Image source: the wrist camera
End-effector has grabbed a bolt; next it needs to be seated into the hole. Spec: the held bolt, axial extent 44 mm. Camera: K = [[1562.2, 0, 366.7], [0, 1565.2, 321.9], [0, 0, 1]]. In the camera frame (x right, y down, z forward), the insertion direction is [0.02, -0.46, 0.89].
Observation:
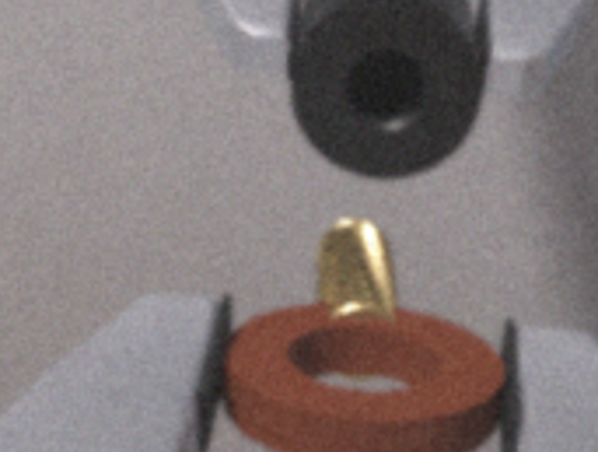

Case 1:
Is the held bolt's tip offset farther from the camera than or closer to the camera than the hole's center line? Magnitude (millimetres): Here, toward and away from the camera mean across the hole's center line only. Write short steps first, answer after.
Leading end at (354, 252), hole at (386, 89)
Gap along the axis ≈ 26.7 mm
Pushed straight in, it lands at (359, 160)
Its miss has a component of 71.6 px farther from the camera
Scale that way ≈ 7.91 px/mm
Offset = 71.6 / 7.91 = 9.1 mm
Answer: Farther, 9.1 mm
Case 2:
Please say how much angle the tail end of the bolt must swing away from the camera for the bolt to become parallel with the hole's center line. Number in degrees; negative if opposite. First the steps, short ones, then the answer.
If it were straight, the bolt would be seen about 25° from end-on
It's seen about 20° from end-on
Its tail end leans 25 - 20 = 5° closer to the camera, so its leading end points farther from the camera
Answer: 5
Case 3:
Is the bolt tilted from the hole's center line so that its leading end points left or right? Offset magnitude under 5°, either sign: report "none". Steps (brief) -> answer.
Leading end at (354, 252)
30 mm back along its center line: (361, 371)
If it were straight, that would be at (346, 394)
The difference has a component of 14.4 px right
At about 11.28 px/mm, that's 14.4 / 11.28 = 1.3 mm
Its tail end leans asin(1.3 / 30) = 2° that way, so its leading end points left
Answer: none
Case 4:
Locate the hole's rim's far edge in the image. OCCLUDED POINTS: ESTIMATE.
(384, 124)
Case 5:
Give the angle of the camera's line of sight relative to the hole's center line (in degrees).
19°
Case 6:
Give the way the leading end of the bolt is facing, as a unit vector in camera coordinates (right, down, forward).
[-0.03, -0.39, 0.92]
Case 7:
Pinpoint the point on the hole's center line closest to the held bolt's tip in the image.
(384, 174)
